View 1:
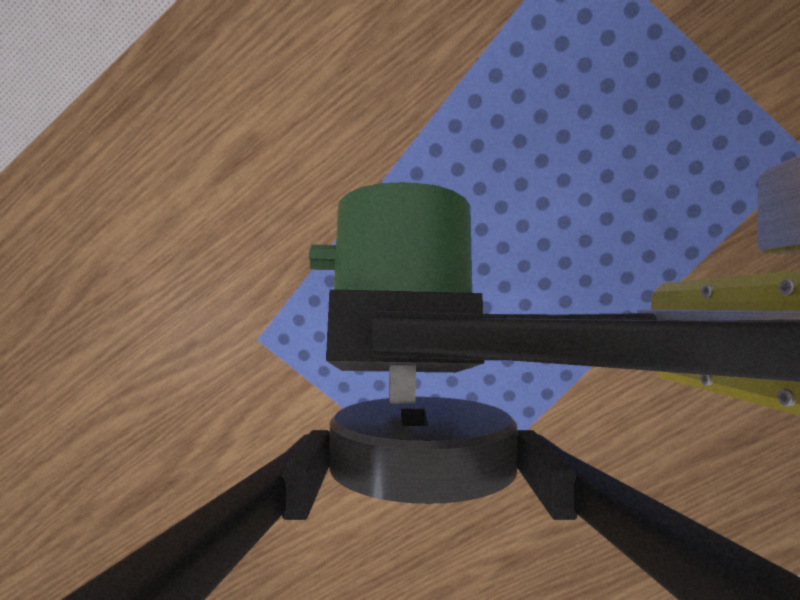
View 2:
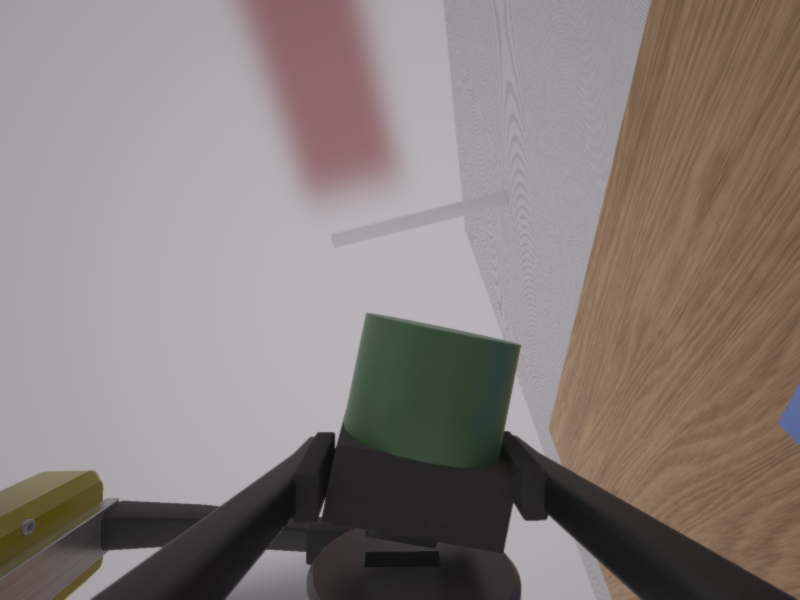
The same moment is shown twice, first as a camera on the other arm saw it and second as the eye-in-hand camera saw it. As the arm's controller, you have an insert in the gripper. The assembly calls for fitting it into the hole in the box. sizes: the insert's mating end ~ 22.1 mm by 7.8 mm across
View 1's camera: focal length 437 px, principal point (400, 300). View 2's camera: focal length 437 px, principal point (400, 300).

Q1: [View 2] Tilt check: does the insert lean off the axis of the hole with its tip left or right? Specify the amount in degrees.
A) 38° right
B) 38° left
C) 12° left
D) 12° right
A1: C

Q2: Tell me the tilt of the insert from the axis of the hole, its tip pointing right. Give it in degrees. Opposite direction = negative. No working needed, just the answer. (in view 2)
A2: -12

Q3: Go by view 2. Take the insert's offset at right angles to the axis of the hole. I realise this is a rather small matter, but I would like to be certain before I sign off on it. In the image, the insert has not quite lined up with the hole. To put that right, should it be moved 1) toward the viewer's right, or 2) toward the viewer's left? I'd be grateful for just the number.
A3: 1

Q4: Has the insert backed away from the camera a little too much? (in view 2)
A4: Yes

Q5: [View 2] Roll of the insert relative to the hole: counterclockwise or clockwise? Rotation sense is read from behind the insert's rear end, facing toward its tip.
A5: counterclockwise

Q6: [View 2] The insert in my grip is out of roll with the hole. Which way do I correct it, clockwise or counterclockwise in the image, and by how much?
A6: Clockwise, by 2°.

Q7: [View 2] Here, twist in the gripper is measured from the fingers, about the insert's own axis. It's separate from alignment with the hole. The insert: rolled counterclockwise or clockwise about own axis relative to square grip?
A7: counterclockwise

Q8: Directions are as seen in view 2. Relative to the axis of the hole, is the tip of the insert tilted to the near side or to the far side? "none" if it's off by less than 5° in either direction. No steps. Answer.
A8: none
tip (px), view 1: (401, 402)
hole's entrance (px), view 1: (413, 416)
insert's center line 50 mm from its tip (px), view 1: (403, 256)
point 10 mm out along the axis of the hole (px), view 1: (413, 385)
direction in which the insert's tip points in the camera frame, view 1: [-0.01, 0.98, -0.22]
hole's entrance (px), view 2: (402, 558)
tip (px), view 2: (399, 536)
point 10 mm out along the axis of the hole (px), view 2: (402, 525)
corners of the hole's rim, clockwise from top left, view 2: (365, 551), (438, 551), (441, 566), (364, 567)
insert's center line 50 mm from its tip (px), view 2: (431, 377)
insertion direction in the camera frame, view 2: [0.00, 1.00, -0.03]
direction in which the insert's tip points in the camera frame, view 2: [-0.20, 0.98, -0.02]
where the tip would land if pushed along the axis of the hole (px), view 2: (399, 551)
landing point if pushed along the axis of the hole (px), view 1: (401, 417)
